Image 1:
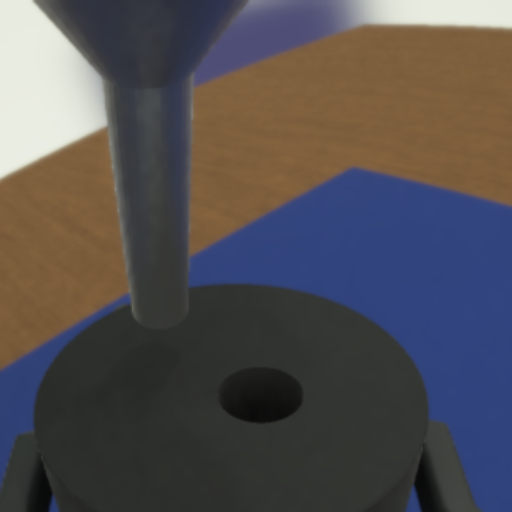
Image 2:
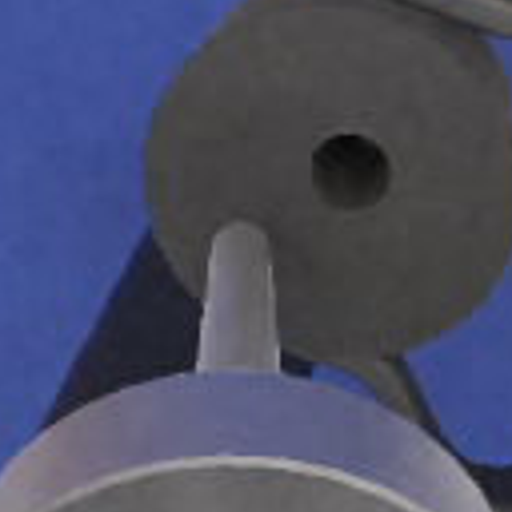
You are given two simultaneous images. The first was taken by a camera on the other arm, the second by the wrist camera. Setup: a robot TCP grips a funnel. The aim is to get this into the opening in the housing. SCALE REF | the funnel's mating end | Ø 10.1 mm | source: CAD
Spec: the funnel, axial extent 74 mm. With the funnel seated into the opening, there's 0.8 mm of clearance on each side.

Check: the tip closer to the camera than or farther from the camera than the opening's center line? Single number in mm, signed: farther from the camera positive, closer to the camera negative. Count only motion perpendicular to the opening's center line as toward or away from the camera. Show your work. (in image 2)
Image 2: tip at (240, 248), opening at (350, 172)
Image 1: tip at (160, 309), opening at (260, 393)
Let g be the gap along the axis, d the offset away from image 2's camera, and s the offset to the right in image 2
s ≈ -10.9 mm
In image 2 it looks 14.7 mm out along the axis: 0.4 g + 0.91 d + 0.08 s = 14.7
In image 1 it looks 11.9 mm out along the axis: 0.76 g - 0.05 d - 0.65 s = 11.9
Solving: g = 7.3 mm, d = 13.9 mm
Final answer: 13.9
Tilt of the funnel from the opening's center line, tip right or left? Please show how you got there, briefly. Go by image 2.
Tip at (240, 248)
30 mm back along its center line: (238, 373)
If it were straight, that would be at (187, 366)
The difference has a component of 50.6 px right
At about 8.73 px/mm, that's 50.6 / 8.73 = 5.8 mm
Its tail end leans asin(5.8 / 30) = 11° that way, so its tip points left
Final answer: left
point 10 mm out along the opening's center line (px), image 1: (261, 333)
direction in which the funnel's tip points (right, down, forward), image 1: [-0.04, 0.69, 0.72]
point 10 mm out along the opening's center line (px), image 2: (342, 201)
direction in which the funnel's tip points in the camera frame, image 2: [0.00, -0.24, 0.97]
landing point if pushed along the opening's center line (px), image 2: (250, 225)
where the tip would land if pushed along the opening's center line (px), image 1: (164, 350)
